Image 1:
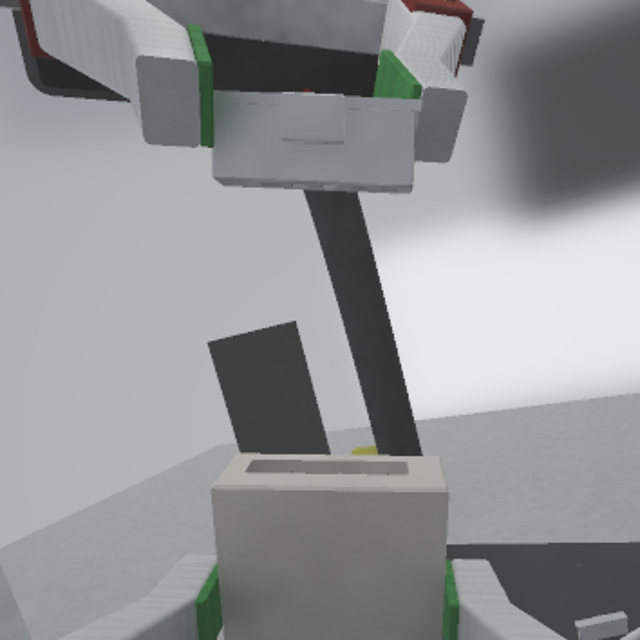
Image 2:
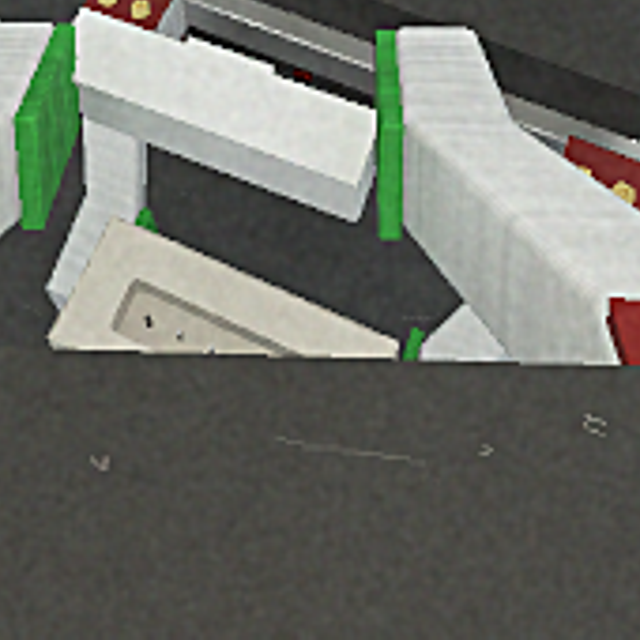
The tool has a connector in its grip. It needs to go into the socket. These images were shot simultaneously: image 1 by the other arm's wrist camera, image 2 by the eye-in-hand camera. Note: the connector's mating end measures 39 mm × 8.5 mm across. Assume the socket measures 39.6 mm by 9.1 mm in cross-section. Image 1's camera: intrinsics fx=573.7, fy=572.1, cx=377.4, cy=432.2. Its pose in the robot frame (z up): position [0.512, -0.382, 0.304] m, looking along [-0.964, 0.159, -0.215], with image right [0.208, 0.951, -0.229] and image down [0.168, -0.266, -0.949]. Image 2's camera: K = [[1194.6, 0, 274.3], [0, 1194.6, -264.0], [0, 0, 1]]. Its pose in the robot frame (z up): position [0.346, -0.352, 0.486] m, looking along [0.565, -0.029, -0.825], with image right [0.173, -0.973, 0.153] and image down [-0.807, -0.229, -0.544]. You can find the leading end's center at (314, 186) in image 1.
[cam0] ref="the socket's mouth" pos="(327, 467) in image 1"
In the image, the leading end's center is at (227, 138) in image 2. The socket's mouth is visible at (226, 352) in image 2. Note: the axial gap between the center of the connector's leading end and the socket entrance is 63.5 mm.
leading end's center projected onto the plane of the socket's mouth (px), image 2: (250, 304)
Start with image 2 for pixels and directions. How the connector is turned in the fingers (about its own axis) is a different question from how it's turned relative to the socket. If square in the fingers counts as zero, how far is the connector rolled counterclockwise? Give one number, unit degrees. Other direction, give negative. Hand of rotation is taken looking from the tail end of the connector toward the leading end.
-20
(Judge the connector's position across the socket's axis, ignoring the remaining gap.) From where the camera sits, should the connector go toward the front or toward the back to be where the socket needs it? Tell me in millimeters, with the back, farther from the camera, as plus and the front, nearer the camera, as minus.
-6.5 mm
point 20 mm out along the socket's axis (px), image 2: (218, 311)
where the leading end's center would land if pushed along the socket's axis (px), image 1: (322, 479)
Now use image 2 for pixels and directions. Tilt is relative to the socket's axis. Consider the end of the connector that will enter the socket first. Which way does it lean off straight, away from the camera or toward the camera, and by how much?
Away from the camera, 3°
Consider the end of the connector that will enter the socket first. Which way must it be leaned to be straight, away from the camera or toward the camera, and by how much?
Toward the camera, 3°
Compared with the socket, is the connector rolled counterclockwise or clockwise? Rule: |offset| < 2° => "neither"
neither
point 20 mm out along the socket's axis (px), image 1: (326, 388)
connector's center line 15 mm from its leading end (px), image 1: (316, 104)
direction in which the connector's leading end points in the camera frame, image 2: [0.10, 0.63, 0.77]
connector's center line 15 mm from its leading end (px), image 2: (211, 91)
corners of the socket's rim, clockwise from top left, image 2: (133, 276), (349, 376), (328, 434), (107, 329)
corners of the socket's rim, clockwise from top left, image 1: (252, 459), (407, 461), (408, 475), (243, 472)
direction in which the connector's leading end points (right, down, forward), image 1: [-0.04, 0.97, 0.22]
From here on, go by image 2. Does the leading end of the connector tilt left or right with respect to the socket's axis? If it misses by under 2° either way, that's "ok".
right
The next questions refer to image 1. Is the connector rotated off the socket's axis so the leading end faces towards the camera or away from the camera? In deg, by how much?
towards, 5°
